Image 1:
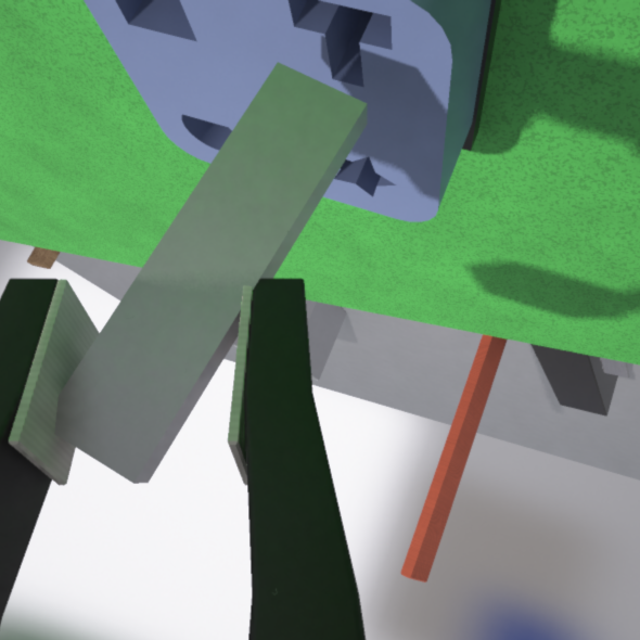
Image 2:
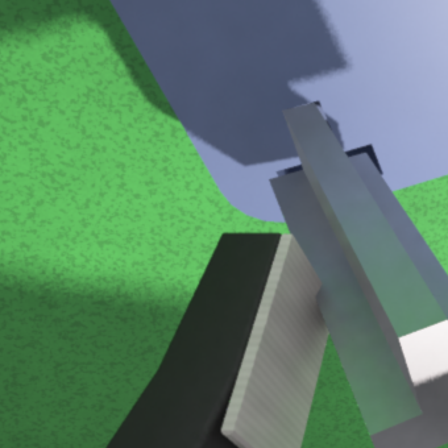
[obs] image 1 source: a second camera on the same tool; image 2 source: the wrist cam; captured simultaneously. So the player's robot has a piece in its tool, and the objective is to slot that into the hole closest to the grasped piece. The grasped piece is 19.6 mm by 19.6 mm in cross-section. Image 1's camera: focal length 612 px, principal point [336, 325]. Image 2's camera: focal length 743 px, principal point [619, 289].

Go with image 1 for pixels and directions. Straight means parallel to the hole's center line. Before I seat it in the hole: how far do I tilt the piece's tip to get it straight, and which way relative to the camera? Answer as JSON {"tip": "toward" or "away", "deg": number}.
{"tip": "away", "deg": 6.2}
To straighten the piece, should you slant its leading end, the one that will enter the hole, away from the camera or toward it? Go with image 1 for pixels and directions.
away
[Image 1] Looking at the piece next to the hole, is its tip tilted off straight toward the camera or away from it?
Its tip is tilted off toward the camera.
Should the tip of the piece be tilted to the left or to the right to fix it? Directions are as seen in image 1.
The tip should be tilted to the left.
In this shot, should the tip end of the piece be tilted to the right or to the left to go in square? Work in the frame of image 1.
It should be tilted to the left.
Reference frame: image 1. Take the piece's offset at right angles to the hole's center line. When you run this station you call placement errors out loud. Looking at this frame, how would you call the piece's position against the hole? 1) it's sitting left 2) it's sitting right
2
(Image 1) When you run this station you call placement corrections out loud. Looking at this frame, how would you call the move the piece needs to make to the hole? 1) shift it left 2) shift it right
1
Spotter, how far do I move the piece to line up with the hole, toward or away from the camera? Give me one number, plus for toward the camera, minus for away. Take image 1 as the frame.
+5 mm
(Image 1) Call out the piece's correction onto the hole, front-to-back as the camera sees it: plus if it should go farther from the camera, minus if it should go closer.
-5 mm
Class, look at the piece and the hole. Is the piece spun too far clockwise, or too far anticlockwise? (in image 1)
clockwise
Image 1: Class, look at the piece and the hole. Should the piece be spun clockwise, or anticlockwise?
anticlockwise
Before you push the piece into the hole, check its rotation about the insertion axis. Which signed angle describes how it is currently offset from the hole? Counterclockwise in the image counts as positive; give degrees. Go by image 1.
-5.1°
